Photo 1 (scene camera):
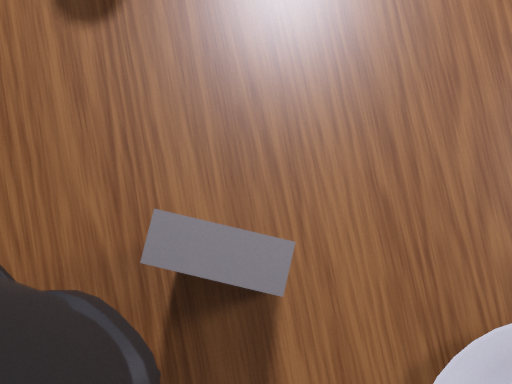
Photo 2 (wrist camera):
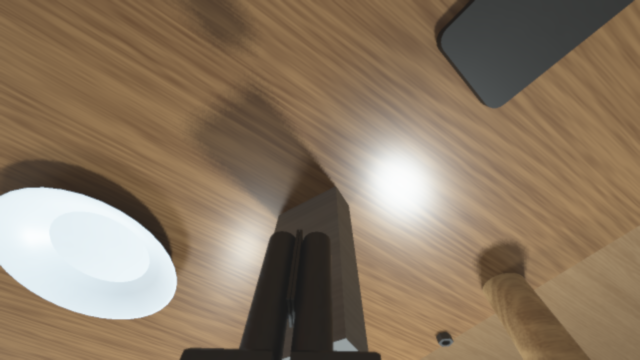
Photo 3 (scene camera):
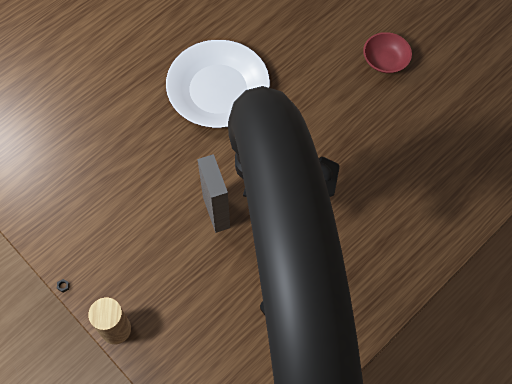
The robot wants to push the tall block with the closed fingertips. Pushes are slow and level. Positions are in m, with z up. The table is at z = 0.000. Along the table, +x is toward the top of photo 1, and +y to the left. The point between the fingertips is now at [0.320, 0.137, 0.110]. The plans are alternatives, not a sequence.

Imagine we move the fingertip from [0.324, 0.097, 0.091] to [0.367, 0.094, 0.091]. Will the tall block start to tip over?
Yes.

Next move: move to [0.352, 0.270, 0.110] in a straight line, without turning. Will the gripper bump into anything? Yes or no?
No
